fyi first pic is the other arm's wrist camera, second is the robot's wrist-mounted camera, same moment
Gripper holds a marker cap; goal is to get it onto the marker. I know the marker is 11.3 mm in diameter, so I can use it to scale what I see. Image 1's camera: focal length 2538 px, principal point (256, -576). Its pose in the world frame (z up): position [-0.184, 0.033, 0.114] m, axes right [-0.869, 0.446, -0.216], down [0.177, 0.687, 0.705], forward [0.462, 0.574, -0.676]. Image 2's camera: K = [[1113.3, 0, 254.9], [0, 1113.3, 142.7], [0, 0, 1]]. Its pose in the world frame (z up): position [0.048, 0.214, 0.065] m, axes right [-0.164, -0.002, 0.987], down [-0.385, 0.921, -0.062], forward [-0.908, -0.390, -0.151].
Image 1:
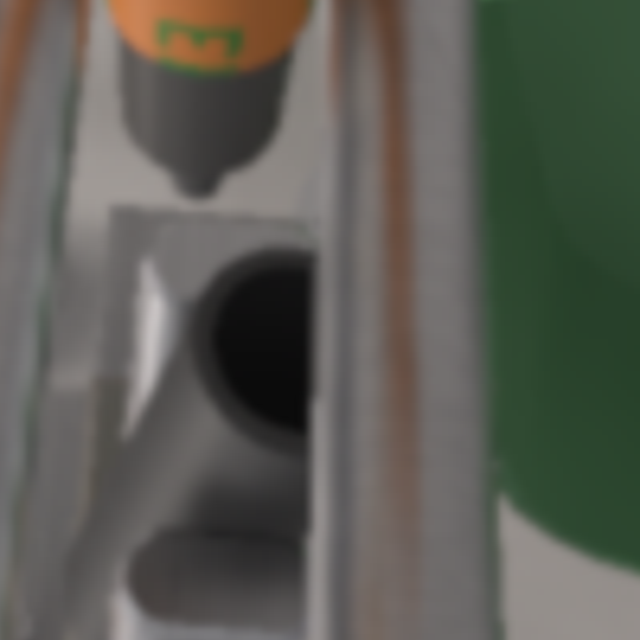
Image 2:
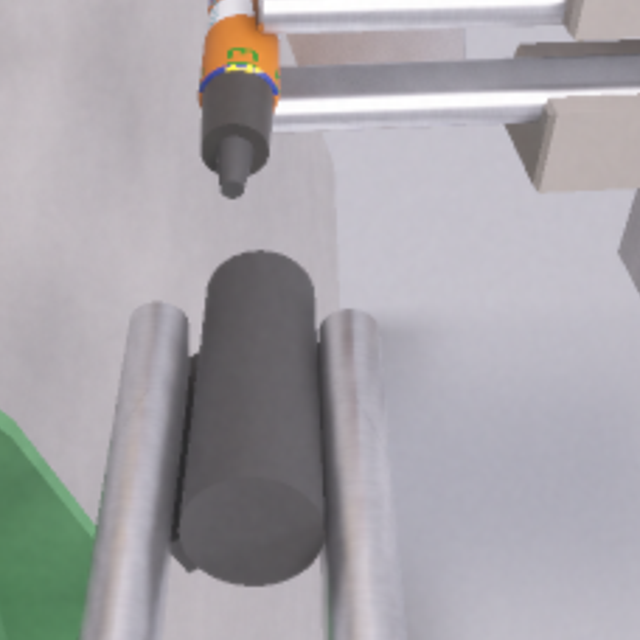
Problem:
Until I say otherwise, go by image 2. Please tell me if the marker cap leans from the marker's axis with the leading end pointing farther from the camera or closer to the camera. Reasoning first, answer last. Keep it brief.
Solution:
If it were straight, the marker cap would be seen about 45° from end-on
It's seen about 34° from end-on
Its tail end leans 45 - 34 = 11° closer to the camera, so its leading end points farther from the camera
So: farther

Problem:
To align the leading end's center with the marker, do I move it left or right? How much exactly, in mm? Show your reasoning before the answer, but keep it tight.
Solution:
Leading end at (260, 295), marker at (232, 189)
Gap along the axis ≈ 13.1 mm
Pushed straight on, it lands at (262, 231)
Its miss has a component of 32.5 px right
Scale that way ≈ 7.02 px/mm
Offset = 32.5 / 7.02 = 4.6 mm
So: 4.6 mm left

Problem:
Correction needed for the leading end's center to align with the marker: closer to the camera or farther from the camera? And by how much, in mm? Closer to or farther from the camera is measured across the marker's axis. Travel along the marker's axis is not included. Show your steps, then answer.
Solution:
Image 2: leading end at (260, 295), marker at (232, 189)
Image 1: leading end at (297, 347), marker at (196, 177)
Let g be the gap along the axis, d the offset away from image 2's camera, and s the offset to the right in image 2
s ≈ 4.6 mm
In image 2 it looks 14.0 mm out along the axis: 0.64 g + 0.77 d - 0.02 s = 14.0
In image 1 it looks 7.5 mm across the axis (right is positive): 1.0 d + 0.02 s = 7.5
Solving: g = 13.1 mm, d = 7.4 mm
So: 7.4 mm closer
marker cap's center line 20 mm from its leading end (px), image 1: (225, 470)
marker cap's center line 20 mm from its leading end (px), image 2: (257, 389)
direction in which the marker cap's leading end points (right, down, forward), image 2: [0.02, -0.44, 0.90]
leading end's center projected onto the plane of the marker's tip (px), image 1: (310, 250)

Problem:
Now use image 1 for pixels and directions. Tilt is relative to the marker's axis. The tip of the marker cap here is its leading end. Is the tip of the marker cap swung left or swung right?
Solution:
It's swung right.
